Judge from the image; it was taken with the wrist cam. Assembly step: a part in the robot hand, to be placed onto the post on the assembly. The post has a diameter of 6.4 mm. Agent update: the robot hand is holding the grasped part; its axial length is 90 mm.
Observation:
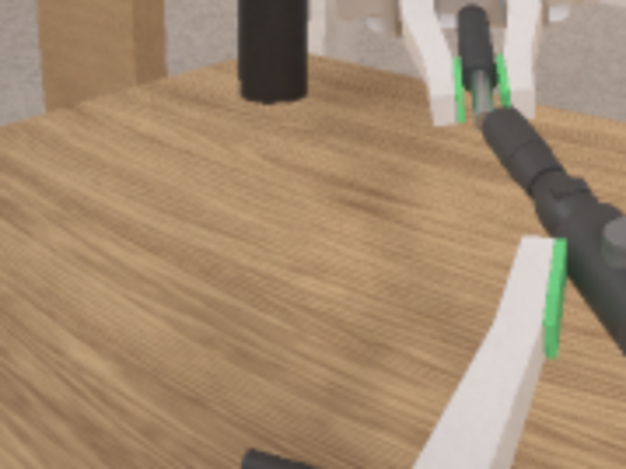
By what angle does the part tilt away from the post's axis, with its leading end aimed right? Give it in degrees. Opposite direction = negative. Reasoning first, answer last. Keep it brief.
Leading end at [502, 126]
50 mm back along its center line: [575, 219]
If it were straight, that would be at [522, 229]
The difference has a component of 54.5 px right
At about 4.44 px/mm, that's 54.5 / 4.44 = 12.3 mm
Its back end leans asin(12.3 / 50) = 14° that way, so its leading end points left
Answer: -14
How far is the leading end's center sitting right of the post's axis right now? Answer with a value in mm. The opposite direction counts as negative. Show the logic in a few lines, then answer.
Leading end at [502, 126], post at [485, 122]
Gap along the axis ≈ 3.4 mm
Pushed straight on, it lands at [501, 120]
Its miss has a component of 16.1 px right
Scale that way ≈ 3.58 px/mm
Offset = 16.1 / 3.58 = 4.5 mm
Answer: 4.5
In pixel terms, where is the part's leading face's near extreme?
[499, 106]
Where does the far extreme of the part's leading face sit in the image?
[505, 146]
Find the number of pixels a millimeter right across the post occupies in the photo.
3.6
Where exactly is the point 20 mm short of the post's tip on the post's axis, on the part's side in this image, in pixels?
[490, 157]
